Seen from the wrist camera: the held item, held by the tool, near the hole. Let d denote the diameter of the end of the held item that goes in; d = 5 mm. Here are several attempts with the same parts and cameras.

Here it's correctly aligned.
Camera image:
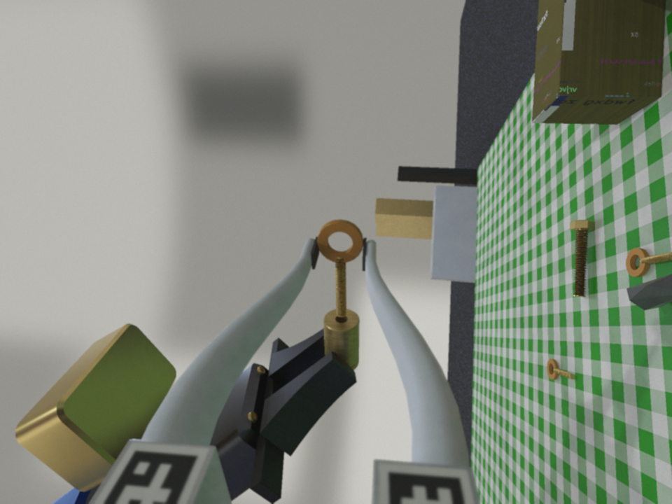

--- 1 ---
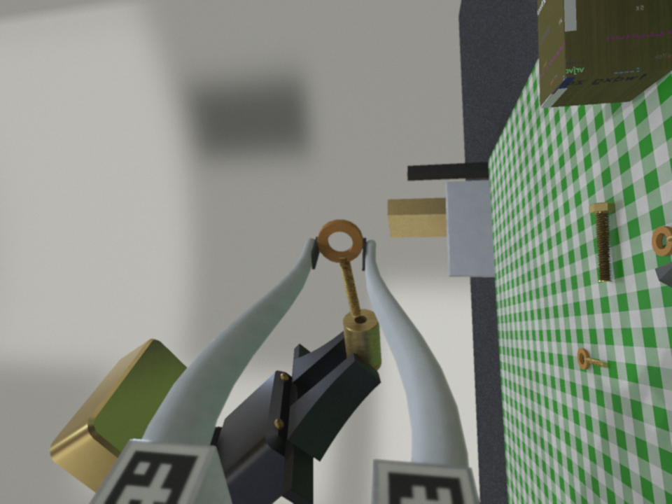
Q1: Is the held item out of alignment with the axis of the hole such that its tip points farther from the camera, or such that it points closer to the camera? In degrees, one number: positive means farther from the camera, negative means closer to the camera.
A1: -1
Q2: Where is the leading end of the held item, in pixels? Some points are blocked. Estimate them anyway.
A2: [356, 314]

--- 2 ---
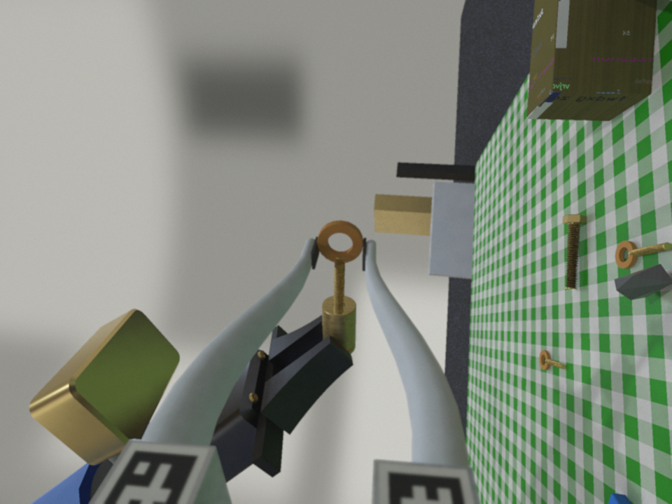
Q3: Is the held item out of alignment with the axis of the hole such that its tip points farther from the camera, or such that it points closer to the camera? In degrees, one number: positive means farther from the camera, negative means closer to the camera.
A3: 2
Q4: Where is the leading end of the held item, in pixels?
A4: [338, 312]

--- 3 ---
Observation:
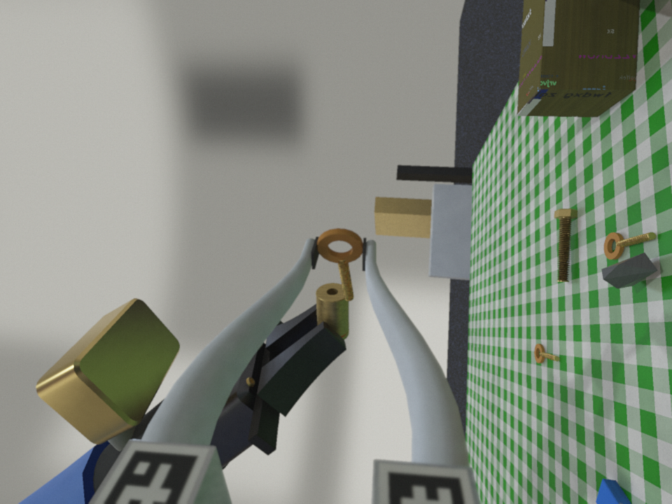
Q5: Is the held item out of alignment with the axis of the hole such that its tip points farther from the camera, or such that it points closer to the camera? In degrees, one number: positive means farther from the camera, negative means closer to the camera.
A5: 20
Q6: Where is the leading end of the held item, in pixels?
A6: [349, 297]

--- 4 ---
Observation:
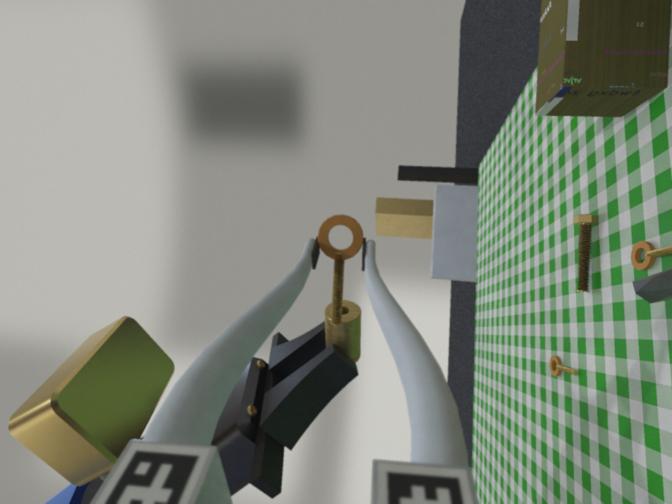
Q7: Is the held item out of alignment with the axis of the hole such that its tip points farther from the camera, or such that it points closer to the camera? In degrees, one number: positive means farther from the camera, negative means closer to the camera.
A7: -20
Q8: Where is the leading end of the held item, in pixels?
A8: [336, 323]

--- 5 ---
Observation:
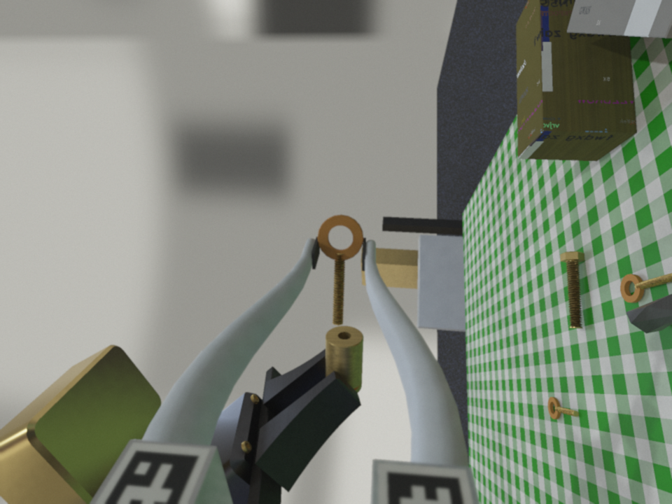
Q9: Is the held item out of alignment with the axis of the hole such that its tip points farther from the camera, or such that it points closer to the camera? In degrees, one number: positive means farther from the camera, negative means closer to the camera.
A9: -11
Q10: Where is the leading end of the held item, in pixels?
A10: [337, 323]

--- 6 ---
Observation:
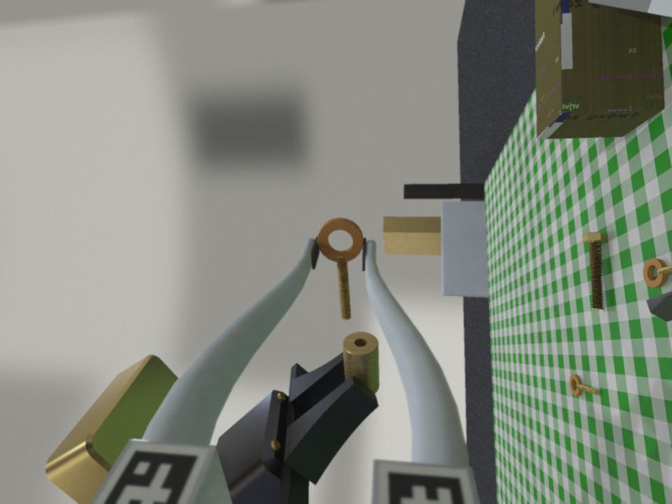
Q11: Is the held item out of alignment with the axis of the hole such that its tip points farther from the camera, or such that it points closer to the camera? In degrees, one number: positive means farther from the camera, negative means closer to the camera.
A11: -2
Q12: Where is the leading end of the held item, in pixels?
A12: [346, 317]

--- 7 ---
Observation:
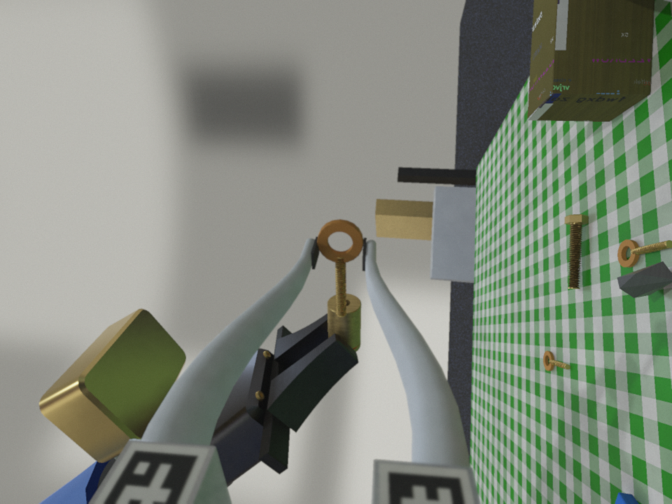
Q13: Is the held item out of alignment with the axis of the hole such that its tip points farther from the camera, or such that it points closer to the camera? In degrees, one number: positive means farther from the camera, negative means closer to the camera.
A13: 0
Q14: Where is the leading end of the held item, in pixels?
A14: [341, 314]
